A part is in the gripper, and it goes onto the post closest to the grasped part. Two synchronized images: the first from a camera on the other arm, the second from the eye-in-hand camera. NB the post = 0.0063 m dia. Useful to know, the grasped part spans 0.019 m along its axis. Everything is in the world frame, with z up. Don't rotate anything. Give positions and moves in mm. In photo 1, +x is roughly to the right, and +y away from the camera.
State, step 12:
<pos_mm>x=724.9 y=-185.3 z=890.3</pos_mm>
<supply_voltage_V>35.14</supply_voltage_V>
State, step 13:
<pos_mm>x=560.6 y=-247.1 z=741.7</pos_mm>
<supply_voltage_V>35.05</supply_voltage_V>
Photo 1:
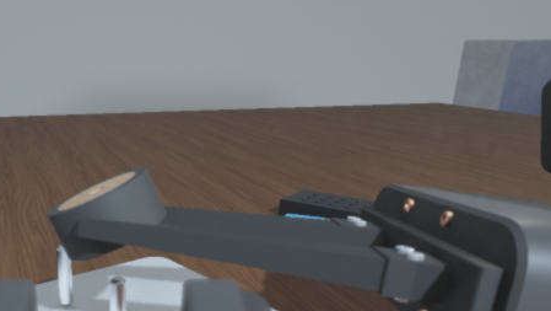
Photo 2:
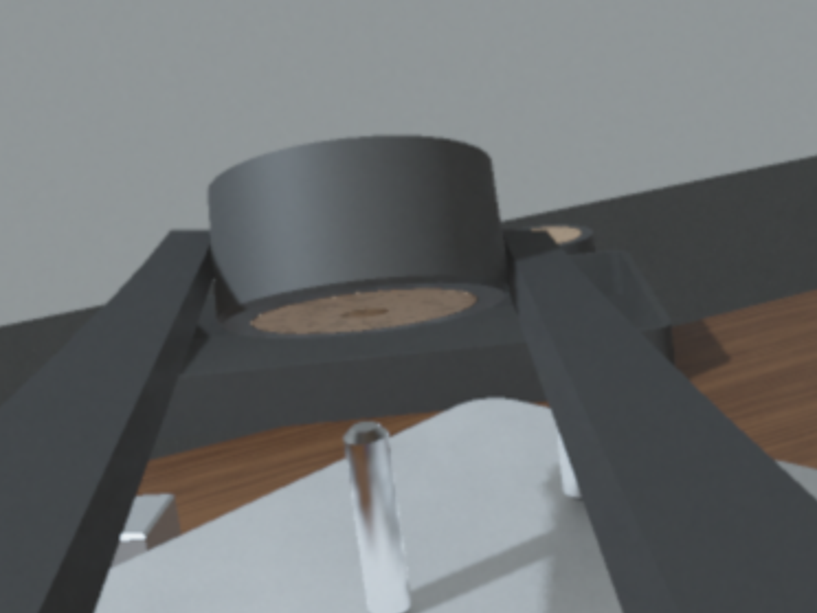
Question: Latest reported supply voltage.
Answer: 35.05 V
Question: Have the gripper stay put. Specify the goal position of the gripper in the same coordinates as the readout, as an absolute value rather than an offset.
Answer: x=560.6 y=-247.1 z=741.7
